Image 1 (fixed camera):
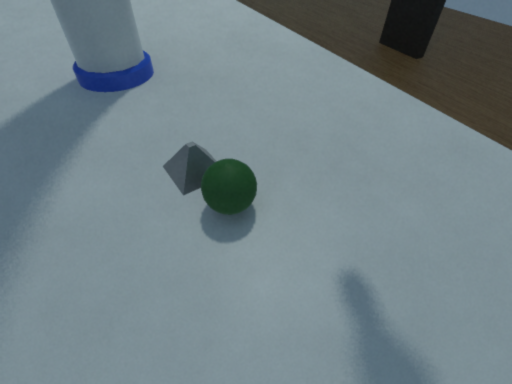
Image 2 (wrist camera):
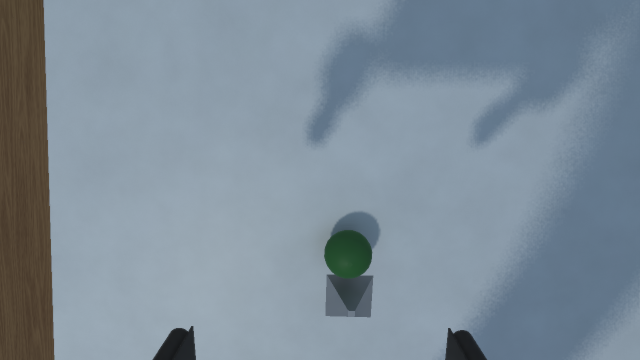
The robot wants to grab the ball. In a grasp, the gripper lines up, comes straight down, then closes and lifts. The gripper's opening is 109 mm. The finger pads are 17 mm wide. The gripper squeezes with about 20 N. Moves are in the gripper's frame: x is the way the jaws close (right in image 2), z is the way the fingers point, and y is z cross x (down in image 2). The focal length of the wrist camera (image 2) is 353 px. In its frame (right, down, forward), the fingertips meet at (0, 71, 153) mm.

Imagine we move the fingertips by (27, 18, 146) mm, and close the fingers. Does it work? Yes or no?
Yes

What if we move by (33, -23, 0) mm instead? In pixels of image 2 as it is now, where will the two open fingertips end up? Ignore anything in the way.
(269, 296) and (529, 298)

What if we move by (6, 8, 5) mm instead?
(212, 352) and (453, 354)

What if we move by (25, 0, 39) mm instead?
(265, 295) and (466, 296)

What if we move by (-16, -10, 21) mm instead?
(176, 295) and (401, 297)

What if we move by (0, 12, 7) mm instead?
(202, 356) and (438, 358)

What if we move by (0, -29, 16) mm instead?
(202, 264) and (440, 266)

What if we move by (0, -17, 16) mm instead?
(204, 290) and (437, 291)
